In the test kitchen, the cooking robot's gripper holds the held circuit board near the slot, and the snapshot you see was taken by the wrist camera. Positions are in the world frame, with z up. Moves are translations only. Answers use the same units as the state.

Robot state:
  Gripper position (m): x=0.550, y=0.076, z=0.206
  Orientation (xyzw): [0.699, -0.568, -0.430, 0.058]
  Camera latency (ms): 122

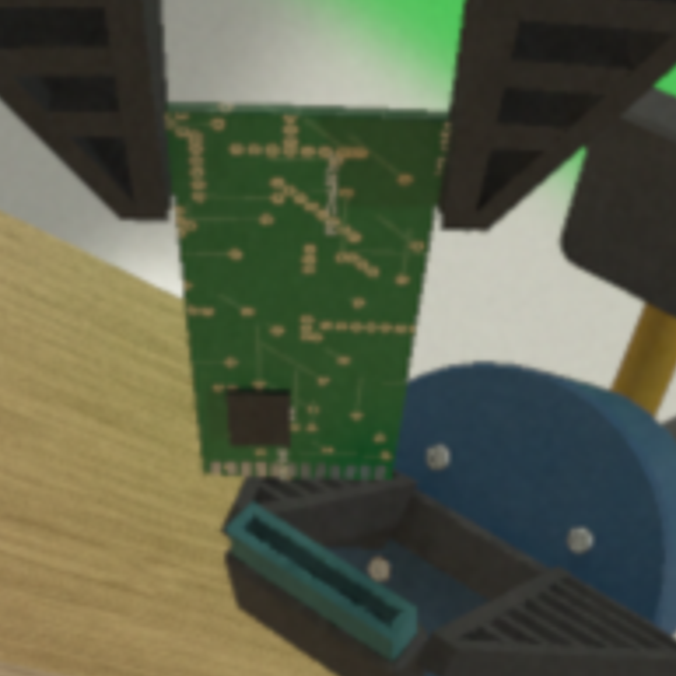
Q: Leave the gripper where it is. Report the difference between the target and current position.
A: x=0.000, y=0.000, z=0.000
